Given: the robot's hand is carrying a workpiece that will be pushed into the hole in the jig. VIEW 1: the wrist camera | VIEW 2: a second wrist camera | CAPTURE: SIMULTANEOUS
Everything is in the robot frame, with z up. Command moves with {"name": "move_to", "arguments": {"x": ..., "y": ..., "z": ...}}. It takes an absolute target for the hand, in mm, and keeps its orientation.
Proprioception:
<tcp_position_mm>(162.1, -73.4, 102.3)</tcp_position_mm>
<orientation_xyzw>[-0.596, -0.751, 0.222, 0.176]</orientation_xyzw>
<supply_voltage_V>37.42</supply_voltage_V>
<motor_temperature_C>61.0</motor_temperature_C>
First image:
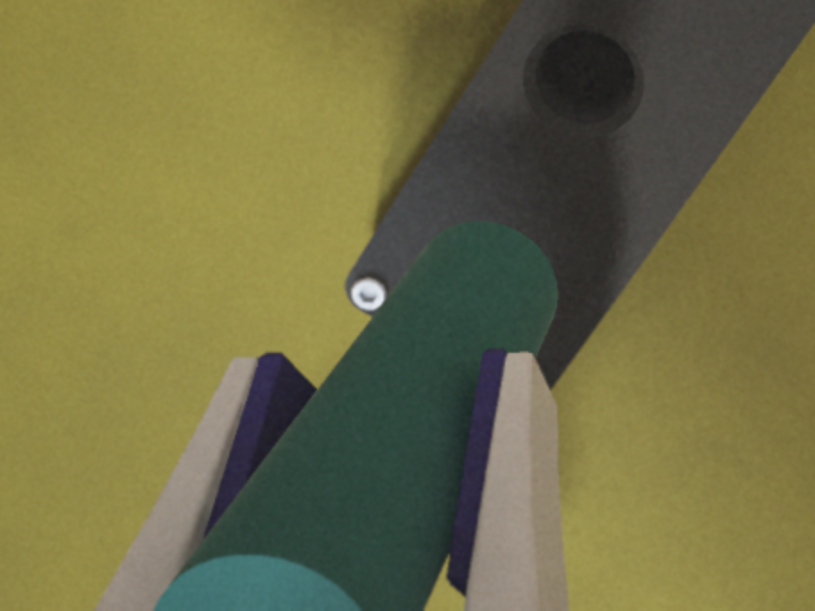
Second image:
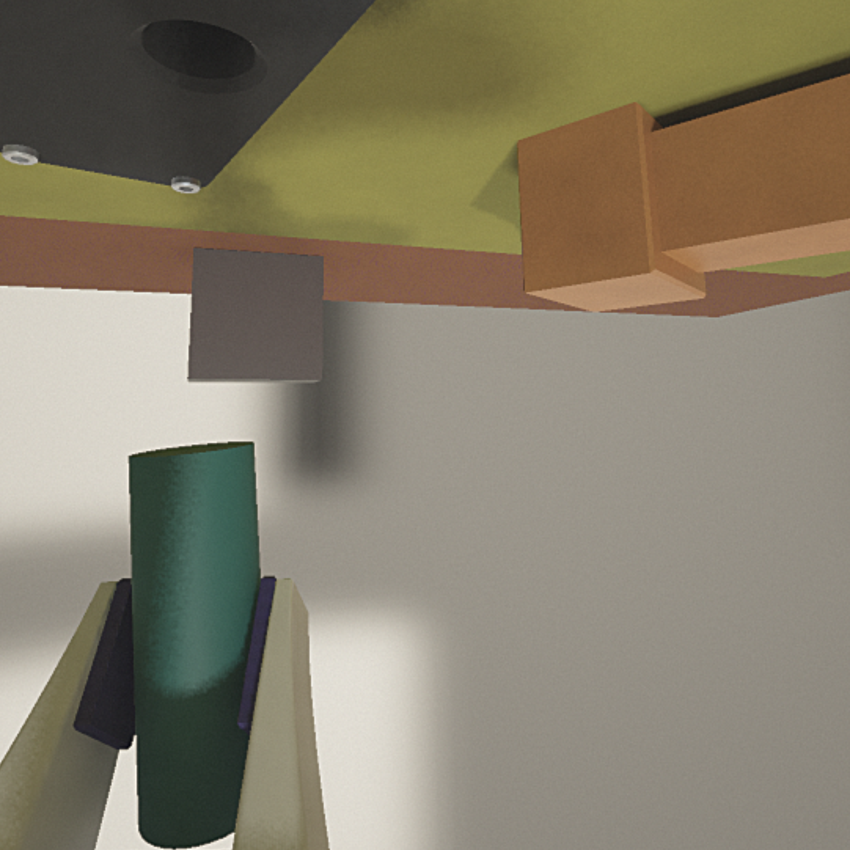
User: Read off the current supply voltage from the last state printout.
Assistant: 37.42 V
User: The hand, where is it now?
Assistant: (162.1, -73.4, 102.3)
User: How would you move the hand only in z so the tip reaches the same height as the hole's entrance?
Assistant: {"name": "move_to", "arguments": {"x": 162.1, "y": -73.4, "z": 37.2}}
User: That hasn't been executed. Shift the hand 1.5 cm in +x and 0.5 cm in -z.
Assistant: {"name": "move_to", "arguments": {"x": 177.1, "y": -73.4, "z": 97.3}}
